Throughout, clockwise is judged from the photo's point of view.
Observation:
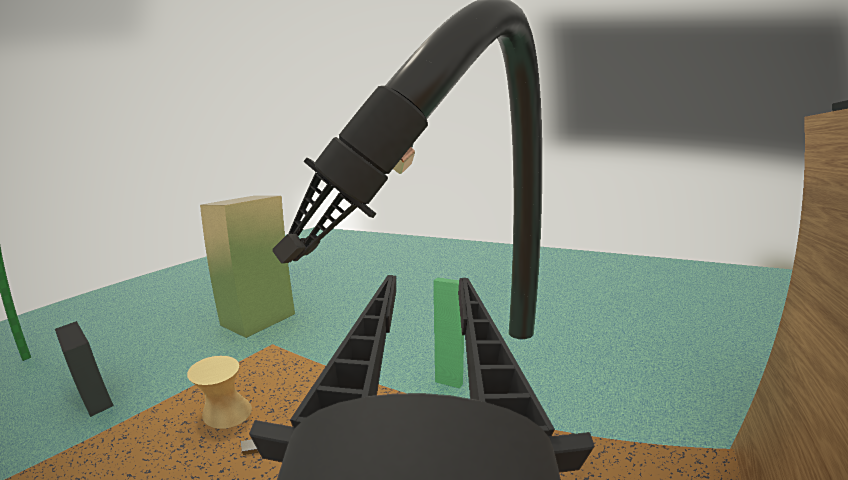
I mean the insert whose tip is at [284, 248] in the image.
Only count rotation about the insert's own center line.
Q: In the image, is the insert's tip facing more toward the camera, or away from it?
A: Toward
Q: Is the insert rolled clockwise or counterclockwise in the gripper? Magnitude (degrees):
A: 11° clockwise
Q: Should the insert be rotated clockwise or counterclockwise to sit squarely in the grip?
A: Counterclockwise
